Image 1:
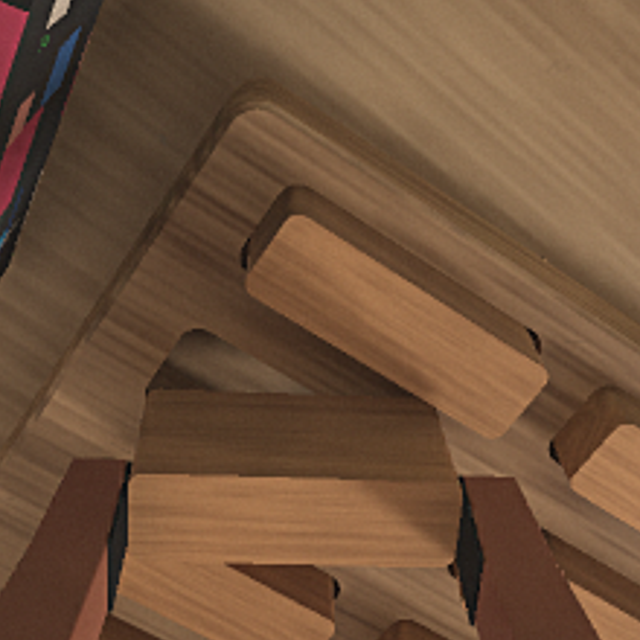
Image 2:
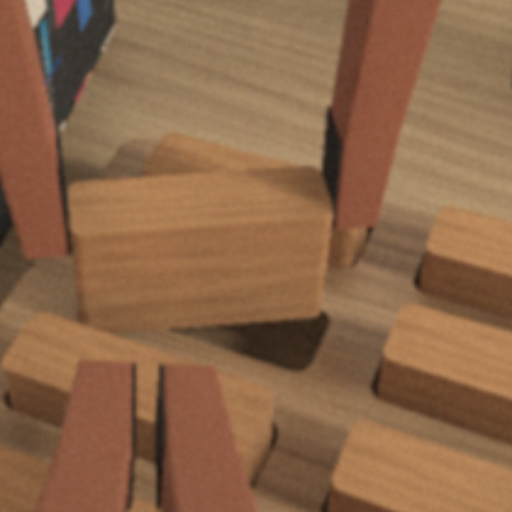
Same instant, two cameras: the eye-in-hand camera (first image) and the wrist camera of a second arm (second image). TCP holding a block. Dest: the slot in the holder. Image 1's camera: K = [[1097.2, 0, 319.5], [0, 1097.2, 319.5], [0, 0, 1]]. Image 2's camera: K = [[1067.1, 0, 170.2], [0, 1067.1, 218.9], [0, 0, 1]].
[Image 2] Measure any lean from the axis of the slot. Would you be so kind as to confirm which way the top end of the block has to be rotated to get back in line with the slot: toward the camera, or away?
Toward

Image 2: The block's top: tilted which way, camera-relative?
Away from the camera.

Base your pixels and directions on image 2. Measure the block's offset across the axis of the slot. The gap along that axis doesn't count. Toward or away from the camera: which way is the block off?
Away from the camera

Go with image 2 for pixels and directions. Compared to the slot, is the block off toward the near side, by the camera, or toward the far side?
Toward the far side, 1.0 mm.

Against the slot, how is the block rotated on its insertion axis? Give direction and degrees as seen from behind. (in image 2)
Anticlockwise 30°
